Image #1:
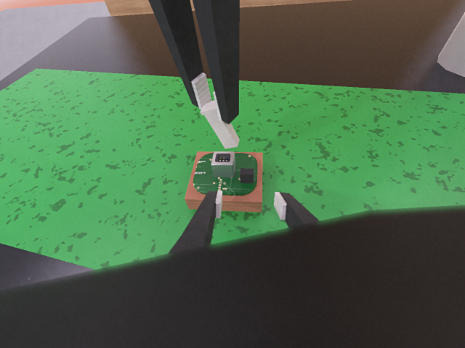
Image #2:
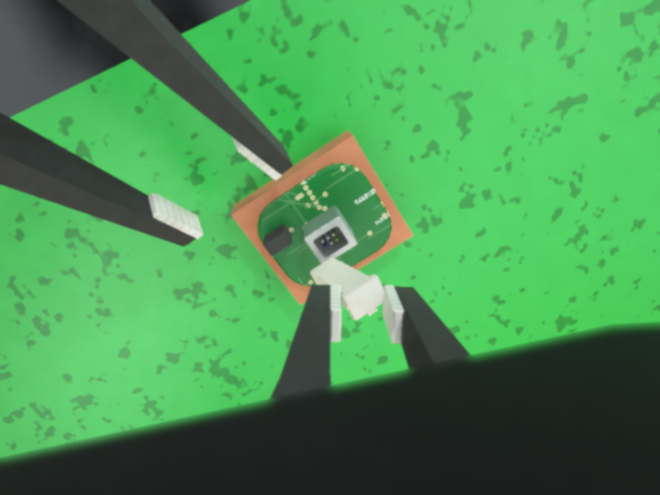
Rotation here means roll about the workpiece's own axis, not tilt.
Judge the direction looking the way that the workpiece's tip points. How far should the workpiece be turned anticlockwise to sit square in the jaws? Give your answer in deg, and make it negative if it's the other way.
-29

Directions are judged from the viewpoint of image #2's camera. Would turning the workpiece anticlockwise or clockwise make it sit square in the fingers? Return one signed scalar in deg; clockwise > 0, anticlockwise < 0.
29

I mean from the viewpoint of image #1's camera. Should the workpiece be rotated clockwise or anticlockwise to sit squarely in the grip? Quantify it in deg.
29 degrees clockwise
